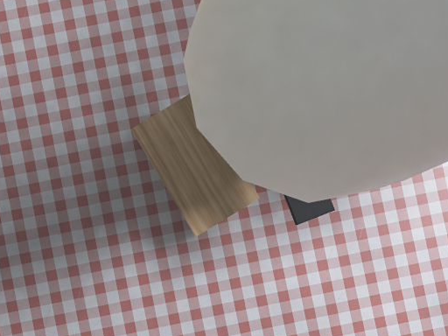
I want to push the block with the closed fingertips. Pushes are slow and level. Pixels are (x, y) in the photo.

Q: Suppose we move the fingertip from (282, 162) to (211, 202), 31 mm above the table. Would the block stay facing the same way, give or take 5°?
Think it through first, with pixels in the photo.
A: In the photo, it goes mostly left.
The center of mass is at (195, 166).
The push's line passes below the center of mass.
Pushing left, below the center of mass, turns it clockwise.
Answer: No.
